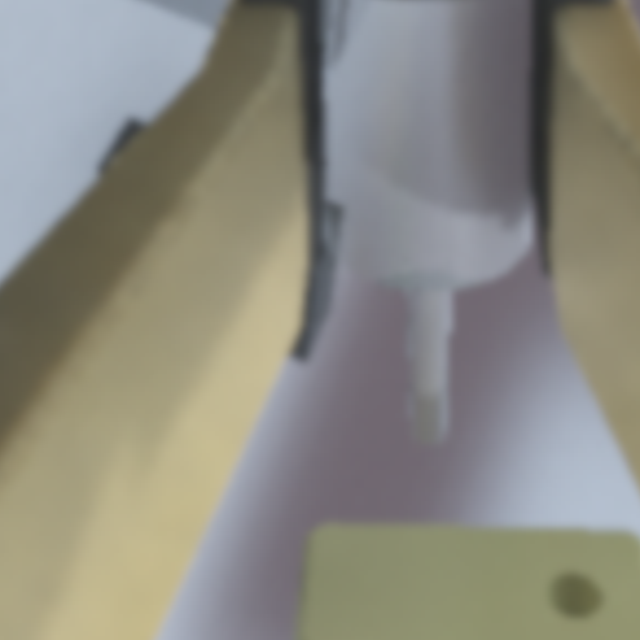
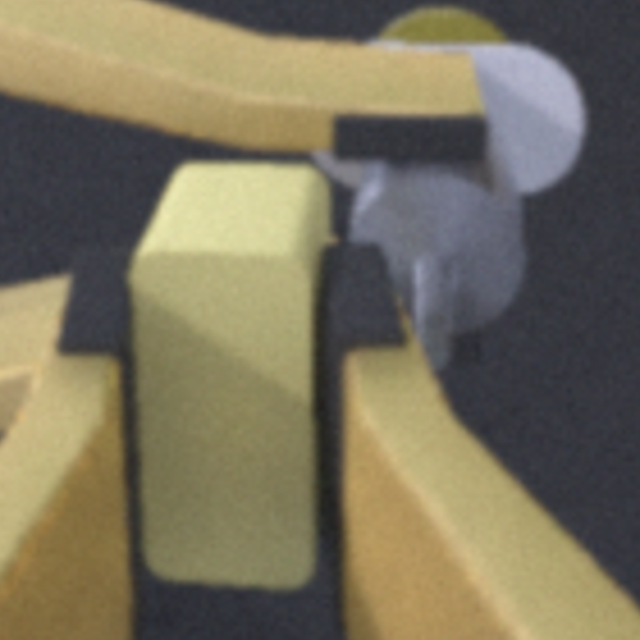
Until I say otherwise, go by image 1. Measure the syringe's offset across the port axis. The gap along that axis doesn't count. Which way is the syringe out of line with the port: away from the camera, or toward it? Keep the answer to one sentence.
It is out of line away from the camera.
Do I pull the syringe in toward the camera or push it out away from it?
Pull it in toward the camera, 15.9 mm.
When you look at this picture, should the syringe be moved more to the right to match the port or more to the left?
right
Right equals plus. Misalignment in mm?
-12.3 mm
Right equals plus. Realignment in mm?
12.3 mm
